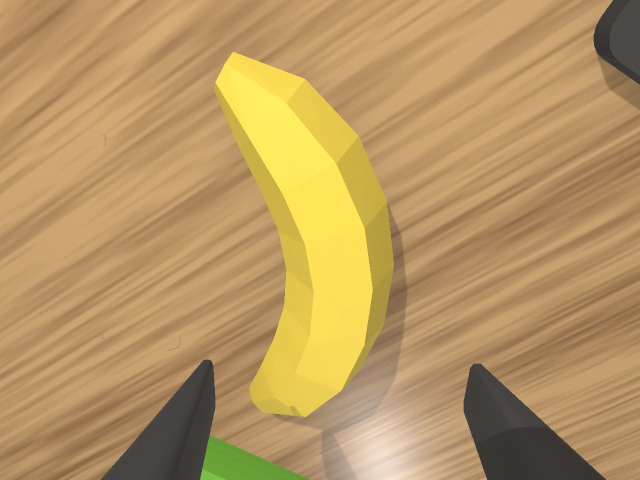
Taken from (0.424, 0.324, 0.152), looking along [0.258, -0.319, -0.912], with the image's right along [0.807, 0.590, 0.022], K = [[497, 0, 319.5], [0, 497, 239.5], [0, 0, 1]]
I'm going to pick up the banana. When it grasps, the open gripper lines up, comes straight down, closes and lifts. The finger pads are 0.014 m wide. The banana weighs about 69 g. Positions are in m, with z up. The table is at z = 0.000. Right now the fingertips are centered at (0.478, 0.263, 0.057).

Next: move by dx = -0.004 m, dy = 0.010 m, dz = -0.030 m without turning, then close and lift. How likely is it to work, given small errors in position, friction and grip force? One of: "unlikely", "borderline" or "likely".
borderline
